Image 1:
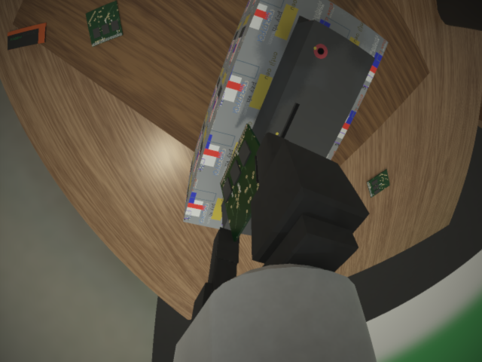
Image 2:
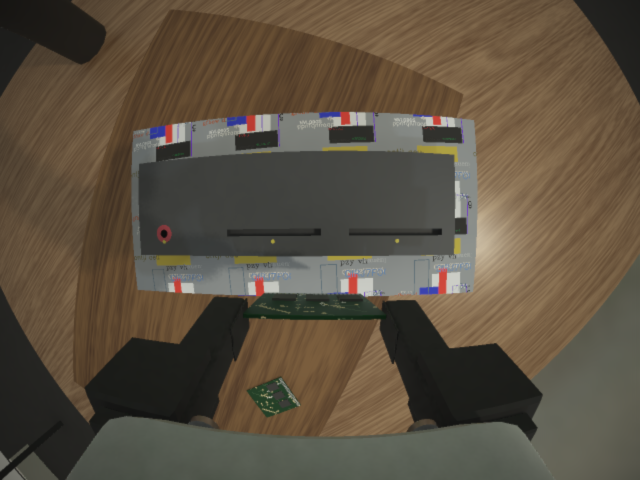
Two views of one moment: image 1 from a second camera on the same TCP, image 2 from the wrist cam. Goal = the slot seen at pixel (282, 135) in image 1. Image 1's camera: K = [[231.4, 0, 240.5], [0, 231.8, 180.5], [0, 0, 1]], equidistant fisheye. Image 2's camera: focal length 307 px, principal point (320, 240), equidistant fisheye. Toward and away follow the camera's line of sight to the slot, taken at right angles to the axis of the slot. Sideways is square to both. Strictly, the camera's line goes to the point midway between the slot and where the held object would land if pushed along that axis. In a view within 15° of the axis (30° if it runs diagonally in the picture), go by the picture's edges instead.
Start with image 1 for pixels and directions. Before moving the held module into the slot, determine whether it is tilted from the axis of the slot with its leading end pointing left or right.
Left
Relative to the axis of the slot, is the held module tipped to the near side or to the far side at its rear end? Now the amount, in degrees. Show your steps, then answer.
Leading end at (233, 155)
30 mm back along its center line: (243, 184)
If it were straight, that would be at (237, 180)
The difference has a component of 6.8 px to the far side
At about 1.55 px/mm, that's 6.8 / 1.55 = 4.4 mm
Its rear end leans asin(4.4 / 30) = 8° that way, so its leading end points to the near side
Answer: Far side, 8°
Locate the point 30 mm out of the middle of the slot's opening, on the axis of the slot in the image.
(296, 154)
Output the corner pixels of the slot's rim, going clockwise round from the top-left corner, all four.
(295, 102), (299, 104), (271, 166), (266, 164)
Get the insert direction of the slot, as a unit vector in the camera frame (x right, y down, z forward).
[-0.11, -0.54, 0.83]
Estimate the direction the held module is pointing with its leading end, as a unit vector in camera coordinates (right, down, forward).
[-0.21, -0.62, 0.75]
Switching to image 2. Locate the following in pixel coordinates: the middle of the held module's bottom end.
(312, 294)
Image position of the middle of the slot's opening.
(272, 232)
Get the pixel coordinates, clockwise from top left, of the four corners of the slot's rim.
(226, 229), (321, 228), (321, 235), (227, 236)
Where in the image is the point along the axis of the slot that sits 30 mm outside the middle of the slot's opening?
(259, 238)
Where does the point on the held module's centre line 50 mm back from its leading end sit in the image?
(315, 317)
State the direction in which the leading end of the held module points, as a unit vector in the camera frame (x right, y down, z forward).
[-0.04, 0.03, 1.00]
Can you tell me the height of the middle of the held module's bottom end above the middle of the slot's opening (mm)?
9.7 mm
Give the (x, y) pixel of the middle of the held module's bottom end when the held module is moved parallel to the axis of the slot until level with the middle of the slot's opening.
(313, 289)
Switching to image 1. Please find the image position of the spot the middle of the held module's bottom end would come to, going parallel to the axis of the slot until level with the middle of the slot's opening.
(232, 149)
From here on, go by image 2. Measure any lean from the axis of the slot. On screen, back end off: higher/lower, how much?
Higher, 8°
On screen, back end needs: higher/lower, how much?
Lower, 8°
